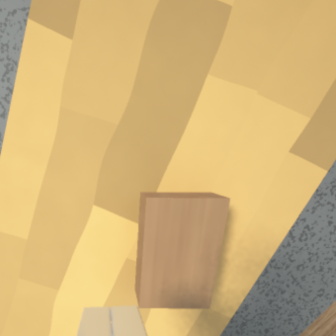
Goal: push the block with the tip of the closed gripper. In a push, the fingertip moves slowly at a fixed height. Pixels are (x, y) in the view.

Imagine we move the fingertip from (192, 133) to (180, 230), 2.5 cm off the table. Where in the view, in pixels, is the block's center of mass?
(175, 250)

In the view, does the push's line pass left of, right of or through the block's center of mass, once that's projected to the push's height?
Through it

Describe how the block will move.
It slides along with almost no turn.
